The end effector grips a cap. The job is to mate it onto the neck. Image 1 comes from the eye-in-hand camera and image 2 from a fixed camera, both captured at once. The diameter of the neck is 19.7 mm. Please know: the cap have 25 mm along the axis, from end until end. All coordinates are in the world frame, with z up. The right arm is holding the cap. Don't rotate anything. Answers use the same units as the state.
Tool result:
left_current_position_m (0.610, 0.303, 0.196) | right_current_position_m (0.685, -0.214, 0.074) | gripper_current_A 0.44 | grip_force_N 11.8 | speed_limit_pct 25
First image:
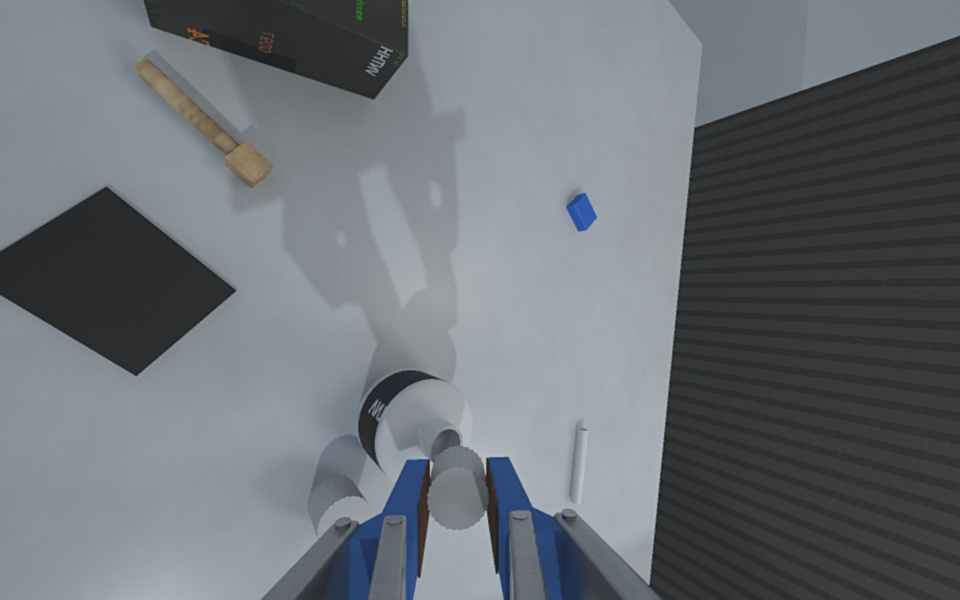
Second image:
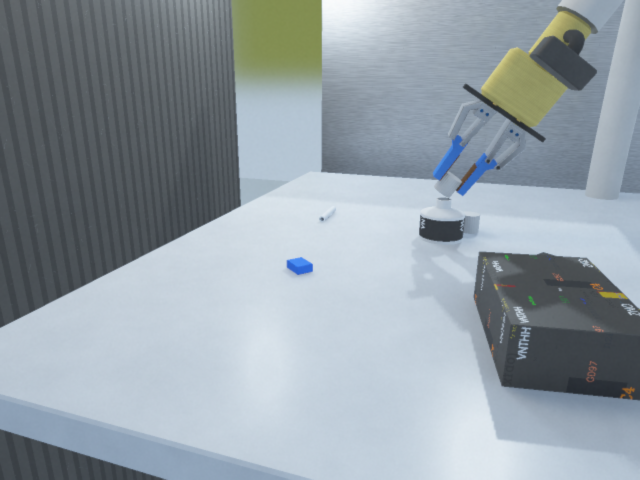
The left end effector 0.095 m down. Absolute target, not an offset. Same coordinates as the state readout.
(0.610, 0.303, 0.101)
